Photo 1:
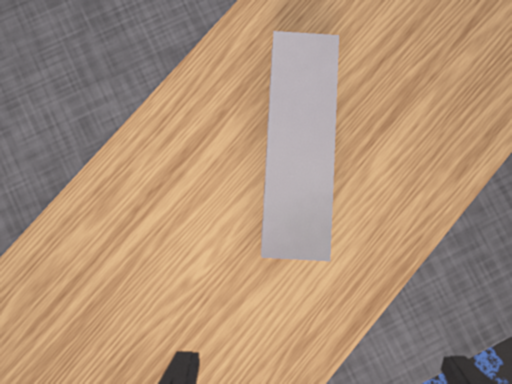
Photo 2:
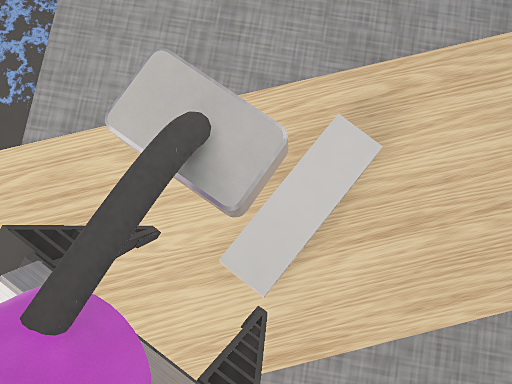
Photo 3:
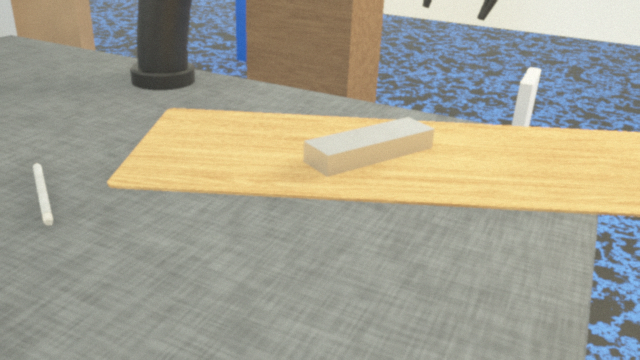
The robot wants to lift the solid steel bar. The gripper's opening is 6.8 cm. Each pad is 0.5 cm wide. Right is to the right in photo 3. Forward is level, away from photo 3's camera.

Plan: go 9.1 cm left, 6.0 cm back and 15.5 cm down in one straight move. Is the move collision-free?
No
